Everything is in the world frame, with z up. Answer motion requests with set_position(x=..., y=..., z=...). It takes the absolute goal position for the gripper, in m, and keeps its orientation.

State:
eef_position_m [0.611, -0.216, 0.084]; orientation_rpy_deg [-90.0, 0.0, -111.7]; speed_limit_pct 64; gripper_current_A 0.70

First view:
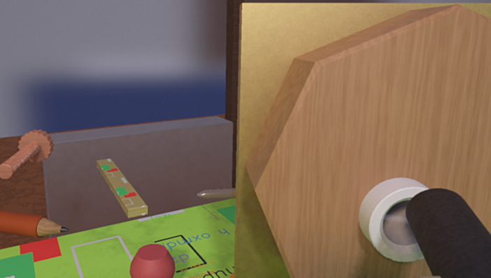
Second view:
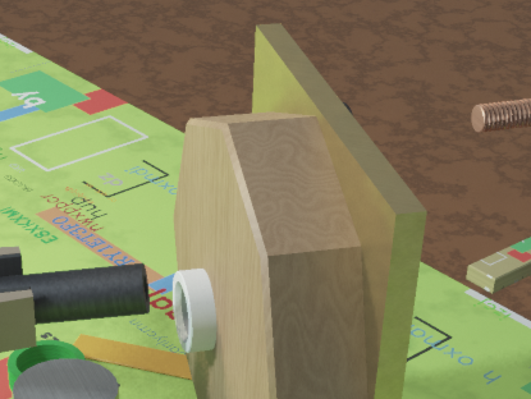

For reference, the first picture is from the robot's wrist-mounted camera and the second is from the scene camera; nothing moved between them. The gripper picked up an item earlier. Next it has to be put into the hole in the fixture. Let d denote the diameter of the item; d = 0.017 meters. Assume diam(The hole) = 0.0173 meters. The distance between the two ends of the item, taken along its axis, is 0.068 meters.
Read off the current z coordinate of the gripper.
0.084
